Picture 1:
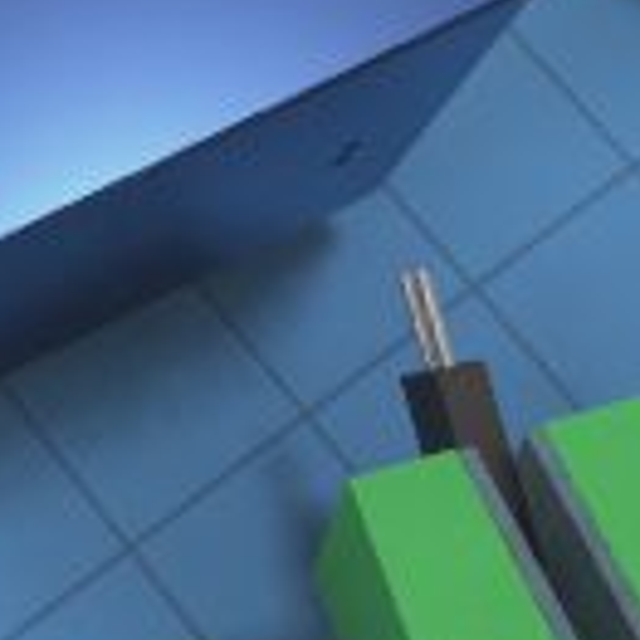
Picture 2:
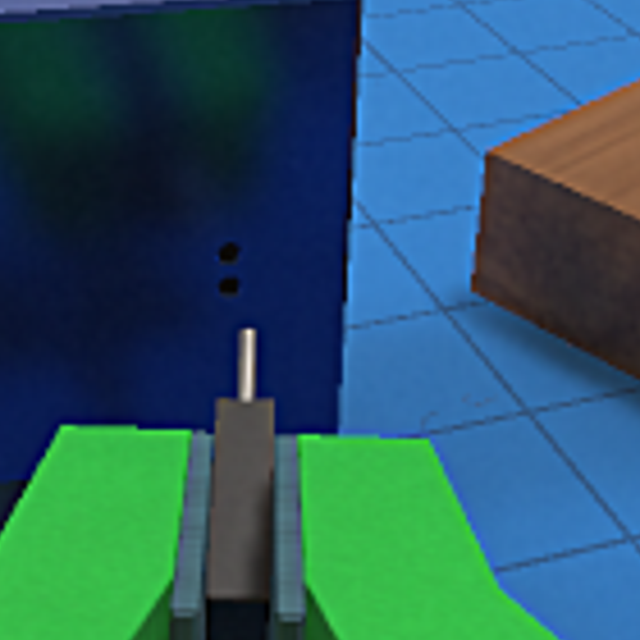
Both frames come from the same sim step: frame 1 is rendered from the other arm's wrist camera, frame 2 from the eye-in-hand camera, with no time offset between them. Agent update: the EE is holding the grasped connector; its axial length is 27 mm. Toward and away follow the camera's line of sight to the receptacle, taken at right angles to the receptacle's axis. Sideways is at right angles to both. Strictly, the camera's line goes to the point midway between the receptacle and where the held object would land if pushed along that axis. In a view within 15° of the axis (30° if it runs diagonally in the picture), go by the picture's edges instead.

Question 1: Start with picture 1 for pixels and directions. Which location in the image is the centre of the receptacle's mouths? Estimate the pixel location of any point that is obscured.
(345, 154)
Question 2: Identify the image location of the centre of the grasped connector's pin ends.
(413, 271)
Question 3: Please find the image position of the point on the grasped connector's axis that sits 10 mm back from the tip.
(445, 384)
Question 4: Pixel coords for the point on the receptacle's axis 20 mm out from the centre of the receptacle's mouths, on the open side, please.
(469, 350)
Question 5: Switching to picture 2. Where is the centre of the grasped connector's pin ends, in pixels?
(247, 348)
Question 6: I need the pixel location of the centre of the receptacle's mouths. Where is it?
(229, 271)
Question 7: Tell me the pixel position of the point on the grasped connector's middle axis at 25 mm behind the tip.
(238, 605)
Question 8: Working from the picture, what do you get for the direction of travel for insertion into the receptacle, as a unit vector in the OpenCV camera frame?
[-0.13, -0.60, 0.79]
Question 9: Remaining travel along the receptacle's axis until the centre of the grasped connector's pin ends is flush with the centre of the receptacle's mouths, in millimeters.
12 mm
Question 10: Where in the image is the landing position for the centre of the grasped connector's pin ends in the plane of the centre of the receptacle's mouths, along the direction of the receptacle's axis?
(225, 275)
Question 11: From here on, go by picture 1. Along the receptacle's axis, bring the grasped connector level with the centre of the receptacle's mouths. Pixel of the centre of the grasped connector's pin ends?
(340, 157)
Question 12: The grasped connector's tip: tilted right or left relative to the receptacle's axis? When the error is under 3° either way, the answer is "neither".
right
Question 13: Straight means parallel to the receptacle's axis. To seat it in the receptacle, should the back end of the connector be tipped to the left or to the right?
right
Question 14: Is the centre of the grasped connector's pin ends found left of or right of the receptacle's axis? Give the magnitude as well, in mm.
0 mm
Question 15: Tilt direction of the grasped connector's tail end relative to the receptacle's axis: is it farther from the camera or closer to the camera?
farther
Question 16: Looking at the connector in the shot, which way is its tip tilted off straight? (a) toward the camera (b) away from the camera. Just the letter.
a
